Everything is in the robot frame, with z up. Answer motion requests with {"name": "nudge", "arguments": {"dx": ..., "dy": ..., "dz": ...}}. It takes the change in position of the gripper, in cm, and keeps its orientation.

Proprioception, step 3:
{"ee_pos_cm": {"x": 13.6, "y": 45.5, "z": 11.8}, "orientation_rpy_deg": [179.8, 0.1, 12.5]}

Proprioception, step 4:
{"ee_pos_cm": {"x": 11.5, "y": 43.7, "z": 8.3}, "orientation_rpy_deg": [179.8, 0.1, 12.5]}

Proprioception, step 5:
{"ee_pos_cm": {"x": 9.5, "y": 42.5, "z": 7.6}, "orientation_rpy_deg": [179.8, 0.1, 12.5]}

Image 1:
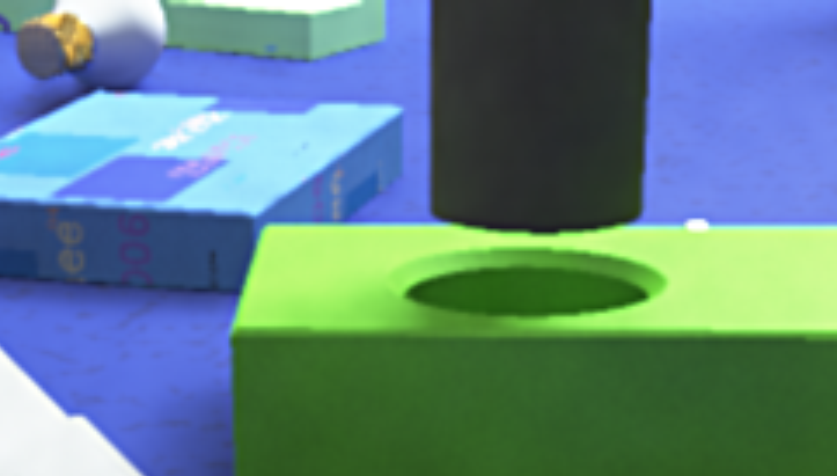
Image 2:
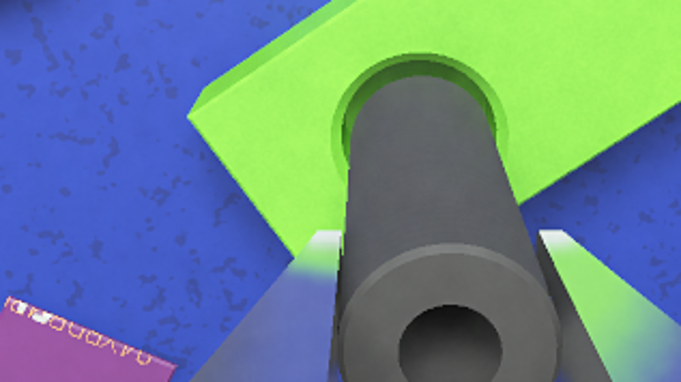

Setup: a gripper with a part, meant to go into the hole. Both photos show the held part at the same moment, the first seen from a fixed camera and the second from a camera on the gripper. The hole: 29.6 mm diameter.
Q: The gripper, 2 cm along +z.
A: {"name": "nudge", "arguments": {"dx": 0.0, "dy": 0.0, "dz": 2.0}}
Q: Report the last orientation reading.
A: [179.8, 0.1, 12.5]
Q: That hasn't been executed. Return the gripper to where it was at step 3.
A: {"name": "nudge", "arguments": {"dx": 4.1, "dy": 3.0, "dz": 4.2}}
